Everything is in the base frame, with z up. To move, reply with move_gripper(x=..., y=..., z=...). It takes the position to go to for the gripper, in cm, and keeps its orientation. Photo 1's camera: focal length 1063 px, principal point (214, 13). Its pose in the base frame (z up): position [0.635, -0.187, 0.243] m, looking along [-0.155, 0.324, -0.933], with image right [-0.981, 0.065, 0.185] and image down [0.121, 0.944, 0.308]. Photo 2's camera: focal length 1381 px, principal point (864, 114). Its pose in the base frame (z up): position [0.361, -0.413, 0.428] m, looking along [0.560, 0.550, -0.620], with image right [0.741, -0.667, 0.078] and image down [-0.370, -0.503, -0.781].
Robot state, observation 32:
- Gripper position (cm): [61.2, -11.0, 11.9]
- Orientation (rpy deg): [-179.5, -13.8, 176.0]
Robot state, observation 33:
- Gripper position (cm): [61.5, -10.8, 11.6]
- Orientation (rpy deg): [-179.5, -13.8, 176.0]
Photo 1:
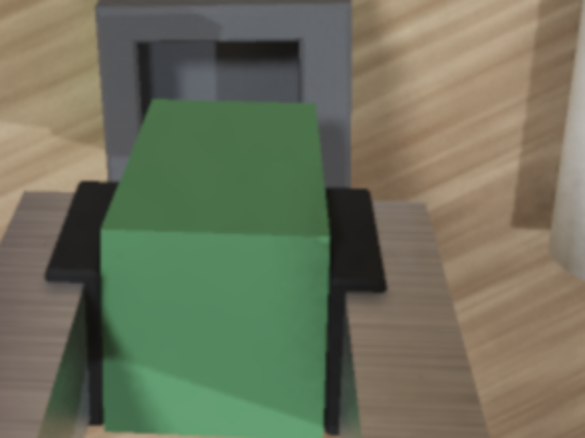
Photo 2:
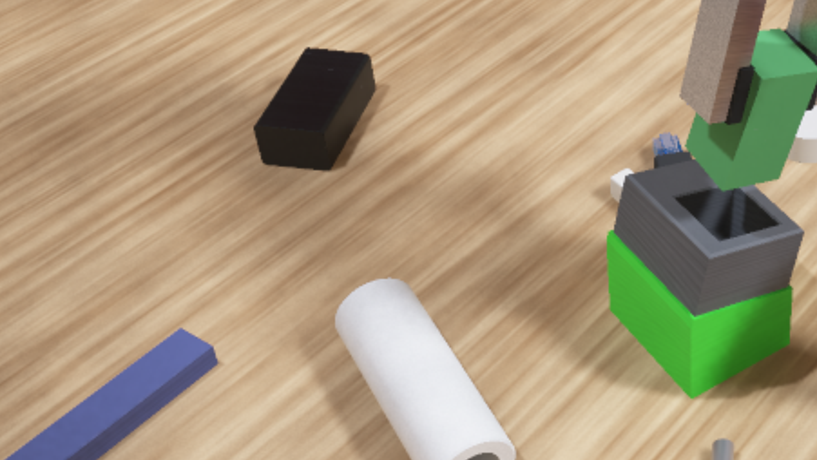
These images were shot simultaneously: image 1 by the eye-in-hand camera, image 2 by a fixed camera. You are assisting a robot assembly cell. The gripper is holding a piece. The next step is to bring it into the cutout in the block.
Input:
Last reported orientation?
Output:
[-179.5, -13.8, 176.0]
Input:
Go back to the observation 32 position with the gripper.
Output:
move_gripper(x=61.2, y=-11.0, z=11.9)
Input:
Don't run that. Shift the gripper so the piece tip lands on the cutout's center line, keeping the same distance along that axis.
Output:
move_gripper(x=61.8, y=-10.9, z=11.5)
